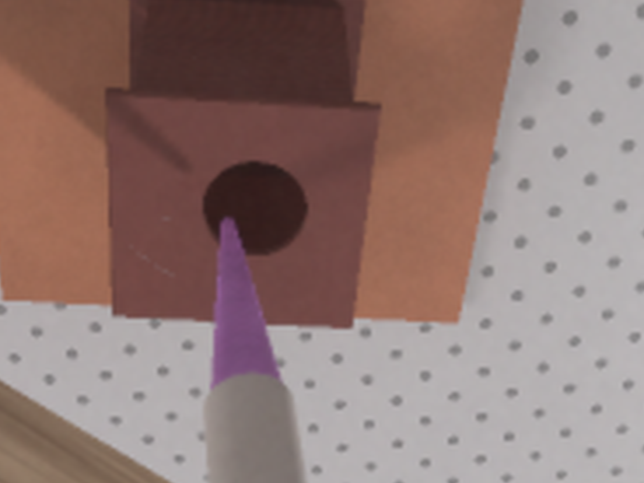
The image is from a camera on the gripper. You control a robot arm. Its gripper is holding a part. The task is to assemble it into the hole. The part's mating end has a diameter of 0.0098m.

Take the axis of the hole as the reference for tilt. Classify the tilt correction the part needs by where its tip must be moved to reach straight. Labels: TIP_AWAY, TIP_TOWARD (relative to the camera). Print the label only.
TIP_AWAY
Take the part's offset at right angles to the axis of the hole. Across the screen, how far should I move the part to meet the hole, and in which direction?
3.9 mm to the right
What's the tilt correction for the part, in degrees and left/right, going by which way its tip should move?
5° right
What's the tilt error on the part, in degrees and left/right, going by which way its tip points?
5° left
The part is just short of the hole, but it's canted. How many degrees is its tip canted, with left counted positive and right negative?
+5°
